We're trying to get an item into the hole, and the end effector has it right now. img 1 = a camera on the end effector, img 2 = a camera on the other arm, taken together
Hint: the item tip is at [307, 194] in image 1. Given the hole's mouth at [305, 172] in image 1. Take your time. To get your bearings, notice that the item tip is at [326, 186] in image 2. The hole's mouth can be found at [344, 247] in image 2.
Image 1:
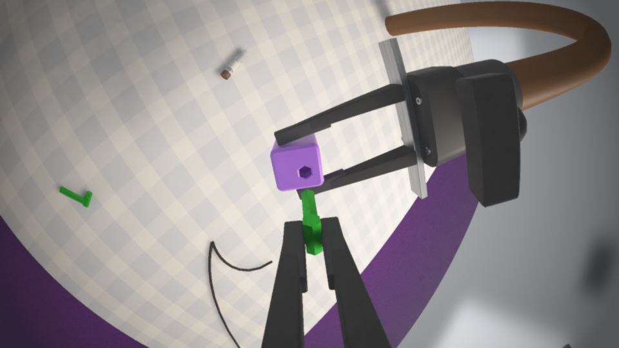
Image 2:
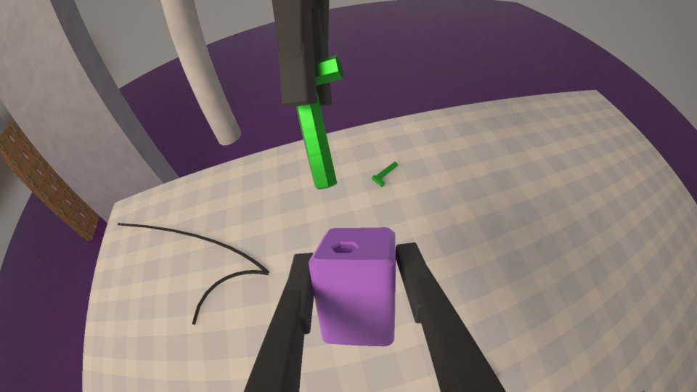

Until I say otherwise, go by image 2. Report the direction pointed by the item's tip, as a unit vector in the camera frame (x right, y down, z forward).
[0.21, 0.95, 0.25]
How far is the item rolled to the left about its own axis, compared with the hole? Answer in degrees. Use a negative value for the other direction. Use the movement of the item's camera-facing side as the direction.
4
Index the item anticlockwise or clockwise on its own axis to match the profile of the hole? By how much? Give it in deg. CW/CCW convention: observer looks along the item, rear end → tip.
4 deg anticlockwise
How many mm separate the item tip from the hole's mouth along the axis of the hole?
21 mm
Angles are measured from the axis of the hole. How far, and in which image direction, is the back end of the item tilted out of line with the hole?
8° to the left
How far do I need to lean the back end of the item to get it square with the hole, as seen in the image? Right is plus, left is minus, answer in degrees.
8°
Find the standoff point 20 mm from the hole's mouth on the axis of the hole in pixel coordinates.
[339, 189]
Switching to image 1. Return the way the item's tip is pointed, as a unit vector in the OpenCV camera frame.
[-0.07, -0.49, 0.87]
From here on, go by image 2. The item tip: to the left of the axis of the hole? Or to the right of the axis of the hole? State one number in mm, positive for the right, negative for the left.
-4
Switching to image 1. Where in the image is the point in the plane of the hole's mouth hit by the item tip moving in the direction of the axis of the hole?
[306, 179]
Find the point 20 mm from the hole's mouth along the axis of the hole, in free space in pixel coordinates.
[306, 186]
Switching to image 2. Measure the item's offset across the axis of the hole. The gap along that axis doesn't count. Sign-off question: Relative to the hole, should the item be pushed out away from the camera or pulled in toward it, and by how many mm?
In toward the camera, 1 mm
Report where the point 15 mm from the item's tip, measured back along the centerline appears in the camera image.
[315, 140]
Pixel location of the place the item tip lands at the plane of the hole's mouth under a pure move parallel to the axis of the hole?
[332, 247]
